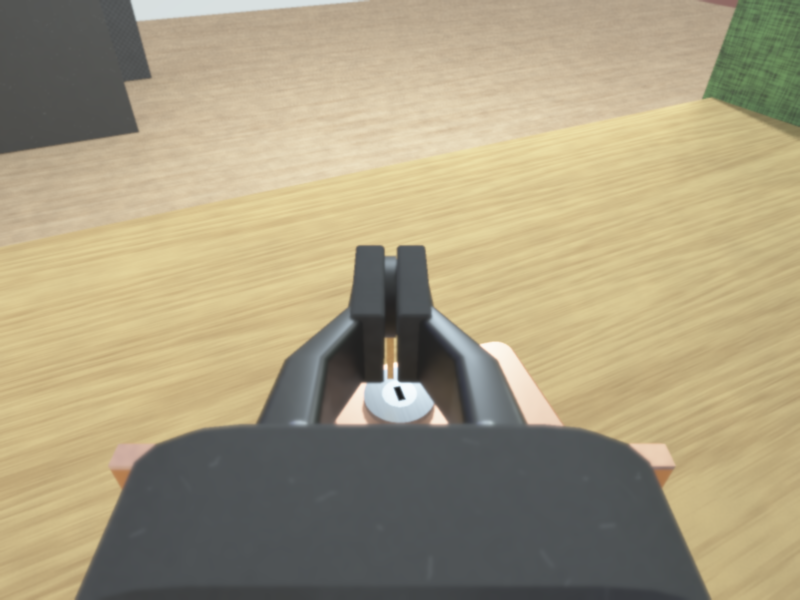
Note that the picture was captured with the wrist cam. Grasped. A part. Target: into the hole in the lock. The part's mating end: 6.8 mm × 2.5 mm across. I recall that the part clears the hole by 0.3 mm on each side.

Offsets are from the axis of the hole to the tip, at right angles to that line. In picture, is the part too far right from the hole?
No
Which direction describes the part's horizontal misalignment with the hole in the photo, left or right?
Left
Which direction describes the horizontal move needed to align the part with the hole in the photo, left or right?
Right
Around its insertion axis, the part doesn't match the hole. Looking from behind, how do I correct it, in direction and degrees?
Counter-clockwise by 16°
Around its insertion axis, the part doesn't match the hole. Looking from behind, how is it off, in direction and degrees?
Clockwise by 16°
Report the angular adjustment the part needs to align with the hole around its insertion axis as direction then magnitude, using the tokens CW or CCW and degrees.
CCW 16
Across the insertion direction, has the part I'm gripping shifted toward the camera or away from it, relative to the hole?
It has shifted toward the camera.
